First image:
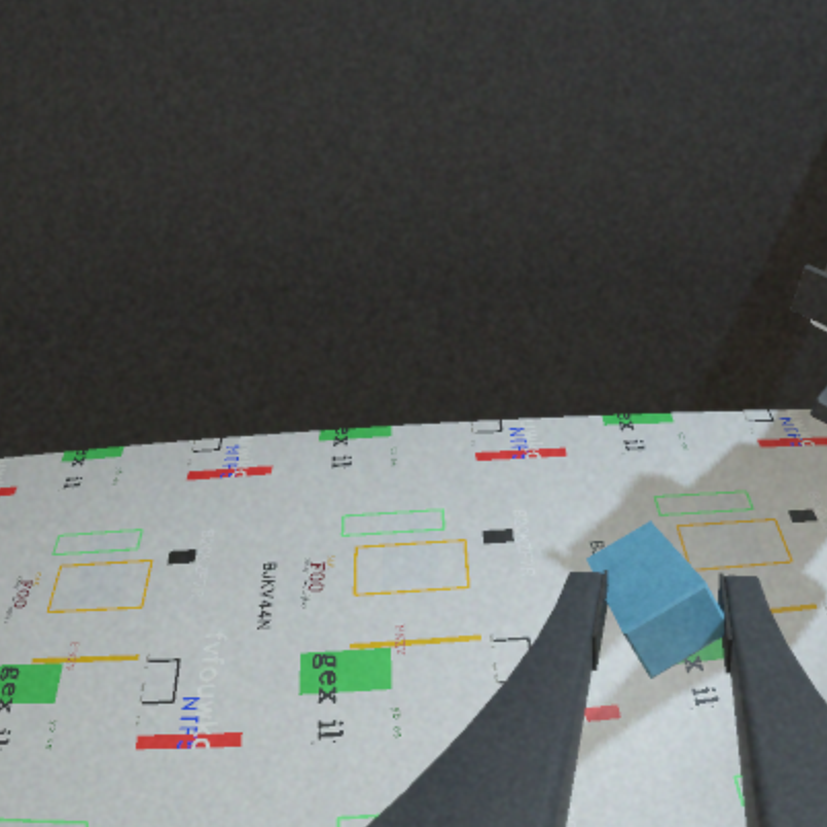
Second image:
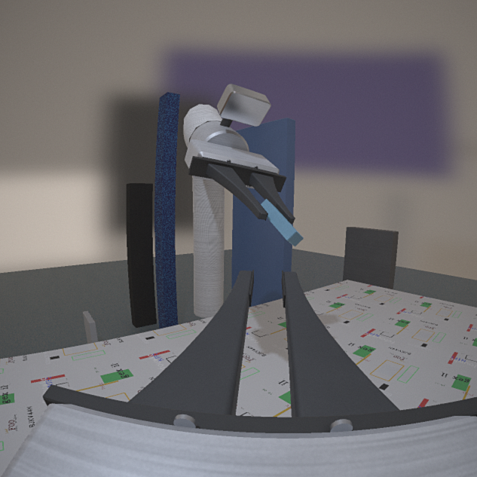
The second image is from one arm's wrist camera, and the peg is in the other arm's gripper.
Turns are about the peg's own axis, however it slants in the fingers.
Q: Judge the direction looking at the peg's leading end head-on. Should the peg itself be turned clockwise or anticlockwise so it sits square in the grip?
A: Anticlockwise

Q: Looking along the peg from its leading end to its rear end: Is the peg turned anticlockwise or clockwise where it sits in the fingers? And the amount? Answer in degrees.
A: Clockwise, 30°
